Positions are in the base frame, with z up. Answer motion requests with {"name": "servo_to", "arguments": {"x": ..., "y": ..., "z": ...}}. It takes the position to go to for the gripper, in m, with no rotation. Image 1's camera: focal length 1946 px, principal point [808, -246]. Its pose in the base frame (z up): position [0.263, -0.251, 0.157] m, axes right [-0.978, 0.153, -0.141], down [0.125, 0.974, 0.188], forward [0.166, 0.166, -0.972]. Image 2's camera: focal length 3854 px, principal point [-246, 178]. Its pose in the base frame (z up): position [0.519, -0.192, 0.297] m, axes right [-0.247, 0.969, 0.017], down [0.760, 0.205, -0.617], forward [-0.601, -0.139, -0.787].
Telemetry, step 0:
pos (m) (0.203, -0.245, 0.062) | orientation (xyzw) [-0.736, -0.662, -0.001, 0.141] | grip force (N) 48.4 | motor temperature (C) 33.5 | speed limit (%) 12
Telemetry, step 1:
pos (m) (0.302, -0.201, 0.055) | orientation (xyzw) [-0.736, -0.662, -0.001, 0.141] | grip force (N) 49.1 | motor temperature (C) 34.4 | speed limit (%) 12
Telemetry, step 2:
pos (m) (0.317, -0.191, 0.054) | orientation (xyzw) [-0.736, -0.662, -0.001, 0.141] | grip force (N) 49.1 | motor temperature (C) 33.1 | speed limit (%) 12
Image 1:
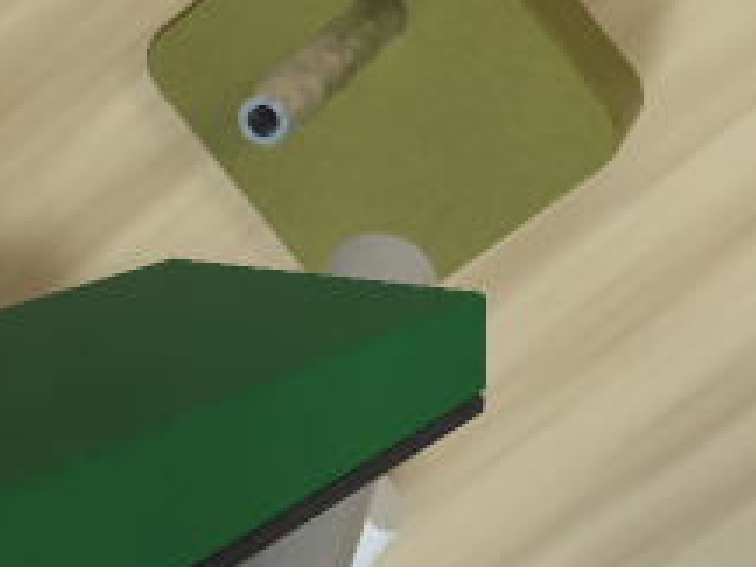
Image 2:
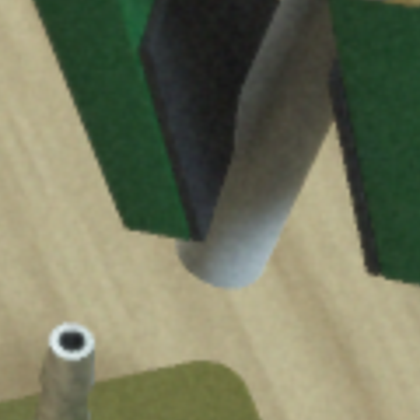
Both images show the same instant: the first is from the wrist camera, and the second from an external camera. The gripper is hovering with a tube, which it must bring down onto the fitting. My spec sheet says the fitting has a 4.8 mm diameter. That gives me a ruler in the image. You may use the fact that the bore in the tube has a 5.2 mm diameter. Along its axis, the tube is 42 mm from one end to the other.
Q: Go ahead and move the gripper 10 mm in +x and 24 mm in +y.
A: {"name": "servo_to", "arguments": {"x": 0.327, "y": -0.167, "z": 0.054}}
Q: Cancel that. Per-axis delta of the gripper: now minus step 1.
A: (0.015, 0.010, -0.001)
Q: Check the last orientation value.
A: [-0.736, -0.662, -0.001, 0.141]
